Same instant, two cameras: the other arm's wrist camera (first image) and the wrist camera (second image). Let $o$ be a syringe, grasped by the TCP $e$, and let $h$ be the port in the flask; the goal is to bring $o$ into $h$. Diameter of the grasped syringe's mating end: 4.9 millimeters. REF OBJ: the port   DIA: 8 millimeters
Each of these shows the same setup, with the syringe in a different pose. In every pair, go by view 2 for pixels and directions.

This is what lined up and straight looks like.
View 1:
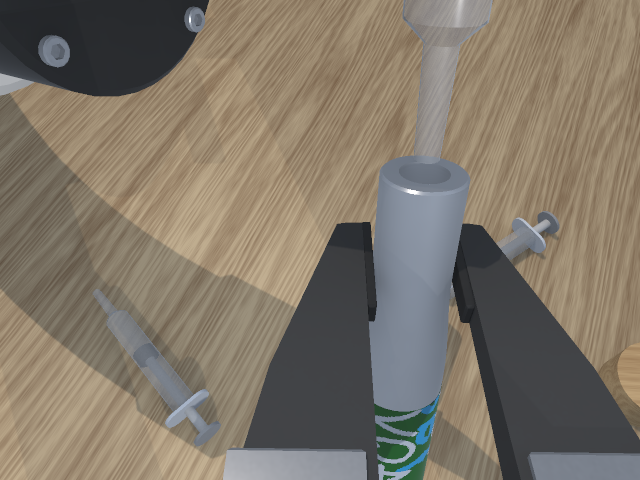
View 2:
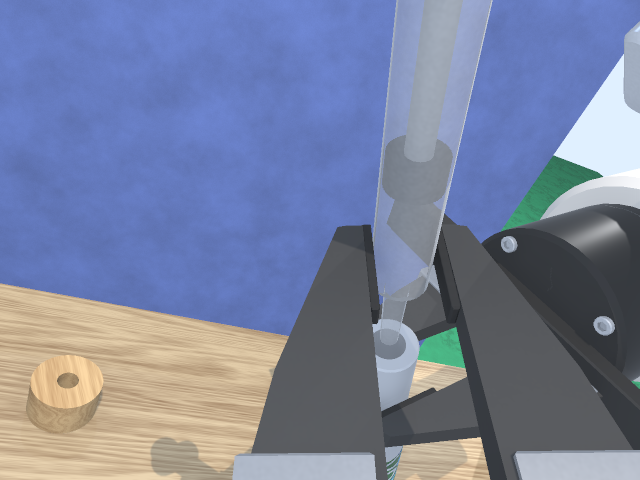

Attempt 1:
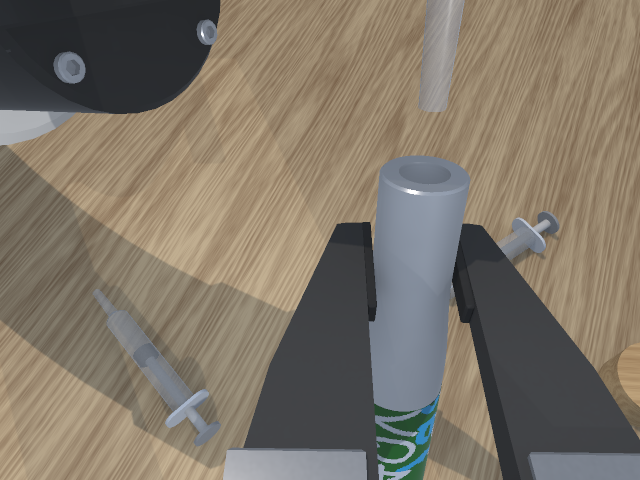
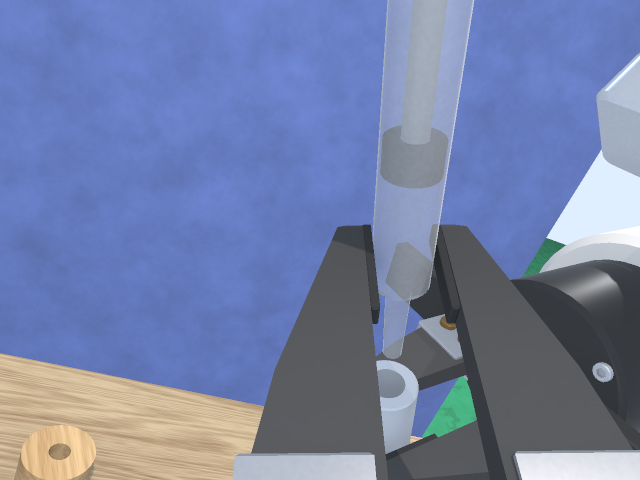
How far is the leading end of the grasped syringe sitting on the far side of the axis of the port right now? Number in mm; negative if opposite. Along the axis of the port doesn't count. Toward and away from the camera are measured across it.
0

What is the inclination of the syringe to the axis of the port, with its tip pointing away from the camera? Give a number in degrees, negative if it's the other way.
1

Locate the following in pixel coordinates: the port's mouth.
(387, 383)

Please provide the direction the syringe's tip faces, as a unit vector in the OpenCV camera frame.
[0.01, 0.80, 0.59]

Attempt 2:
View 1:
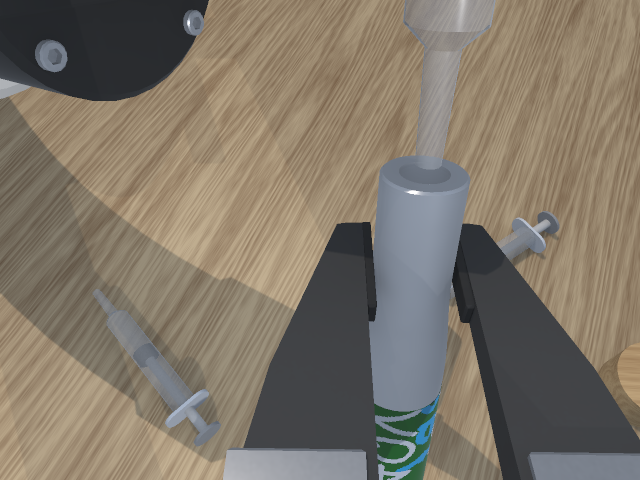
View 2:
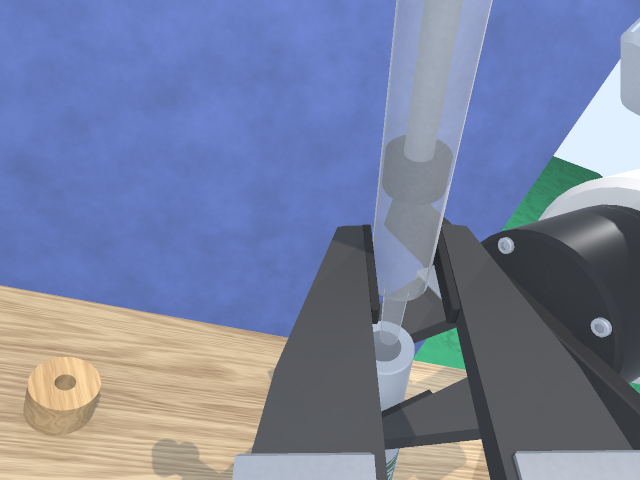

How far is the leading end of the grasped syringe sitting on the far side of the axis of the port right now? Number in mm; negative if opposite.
1

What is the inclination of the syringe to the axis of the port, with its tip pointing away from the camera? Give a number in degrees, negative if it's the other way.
0

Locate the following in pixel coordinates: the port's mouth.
(382, 345)

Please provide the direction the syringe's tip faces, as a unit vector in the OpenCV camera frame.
[0.00, 0.70, 0.71]

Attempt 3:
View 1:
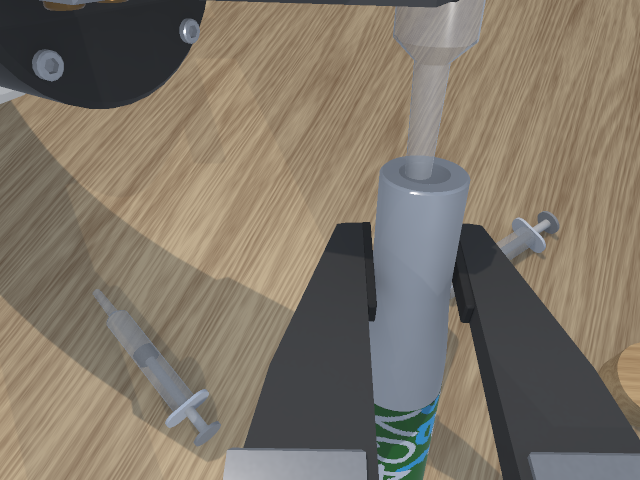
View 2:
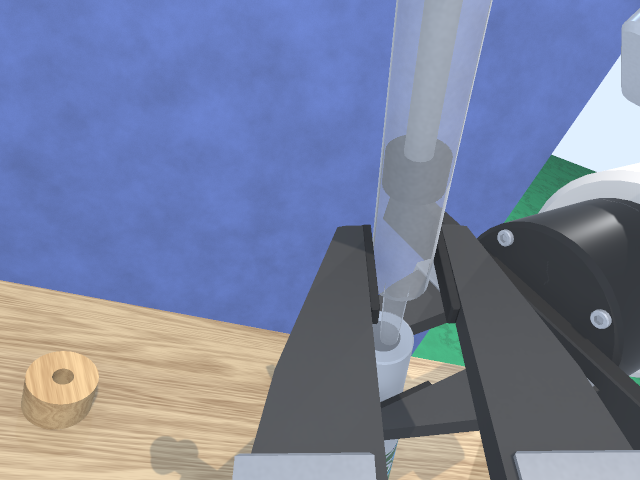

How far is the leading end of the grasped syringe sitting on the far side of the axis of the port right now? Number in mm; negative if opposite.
0

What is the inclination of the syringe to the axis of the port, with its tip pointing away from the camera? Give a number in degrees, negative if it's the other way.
0

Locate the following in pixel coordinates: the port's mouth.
(382, 335)

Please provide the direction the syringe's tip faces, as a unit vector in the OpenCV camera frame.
[0.00, 0.70, 0.71]

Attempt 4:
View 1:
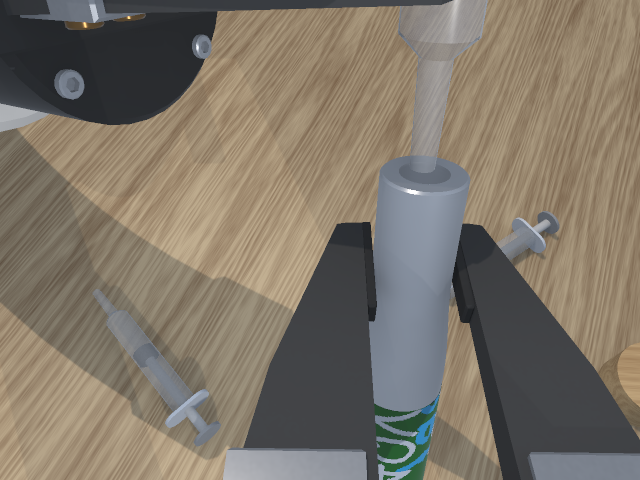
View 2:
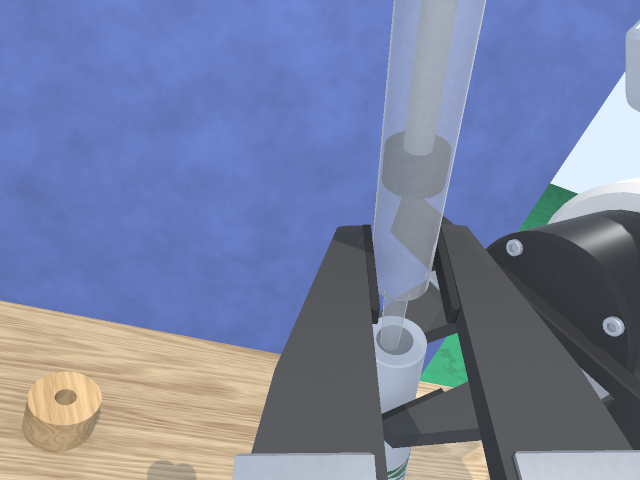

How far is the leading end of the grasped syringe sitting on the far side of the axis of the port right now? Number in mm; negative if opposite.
-1

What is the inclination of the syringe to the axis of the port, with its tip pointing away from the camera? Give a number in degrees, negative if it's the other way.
0

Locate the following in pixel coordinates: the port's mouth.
(394, 339)

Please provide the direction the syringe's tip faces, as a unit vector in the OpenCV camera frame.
[0.00, 0.74, 0.67]

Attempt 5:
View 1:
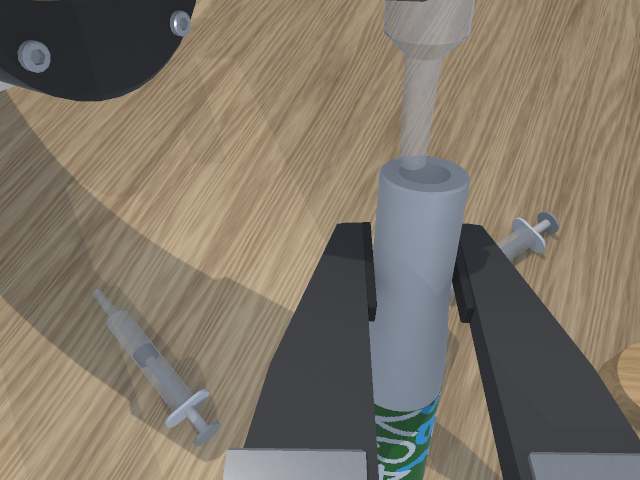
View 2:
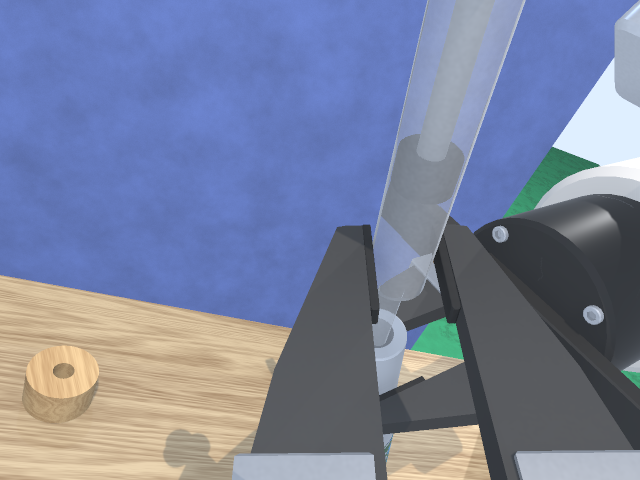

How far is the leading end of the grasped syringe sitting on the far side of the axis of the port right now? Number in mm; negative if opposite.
-2

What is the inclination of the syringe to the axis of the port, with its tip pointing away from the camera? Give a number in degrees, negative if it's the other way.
-2

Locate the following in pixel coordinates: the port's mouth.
(375, 332)

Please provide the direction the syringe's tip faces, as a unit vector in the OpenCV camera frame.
[-0.09, 0.71, 0.70]
